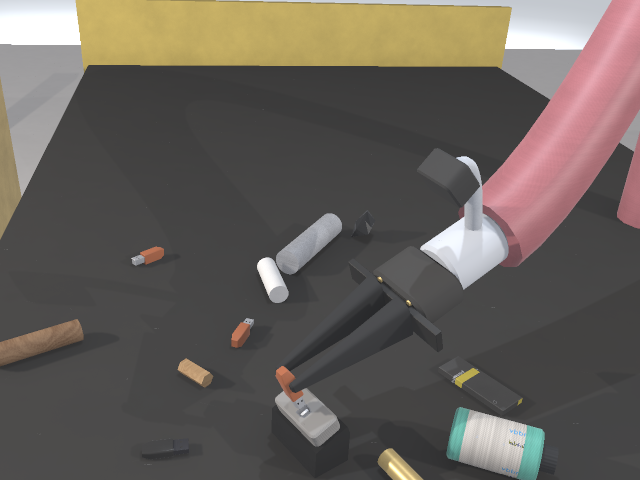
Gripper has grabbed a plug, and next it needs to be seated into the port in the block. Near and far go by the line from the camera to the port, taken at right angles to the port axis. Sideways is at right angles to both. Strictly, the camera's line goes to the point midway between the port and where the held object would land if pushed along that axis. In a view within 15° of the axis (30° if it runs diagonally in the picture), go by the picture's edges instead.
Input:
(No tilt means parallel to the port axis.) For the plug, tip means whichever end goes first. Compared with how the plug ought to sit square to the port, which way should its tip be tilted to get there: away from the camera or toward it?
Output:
Away from the camera
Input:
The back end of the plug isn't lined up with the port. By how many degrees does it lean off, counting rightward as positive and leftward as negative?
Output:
-3°
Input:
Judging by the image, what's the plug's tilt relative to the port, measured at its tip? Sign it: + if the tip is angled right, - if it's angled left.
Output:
3°
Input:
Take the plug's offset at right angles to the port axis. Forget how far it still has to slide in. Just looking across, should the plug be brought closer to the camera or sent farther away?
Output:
closer
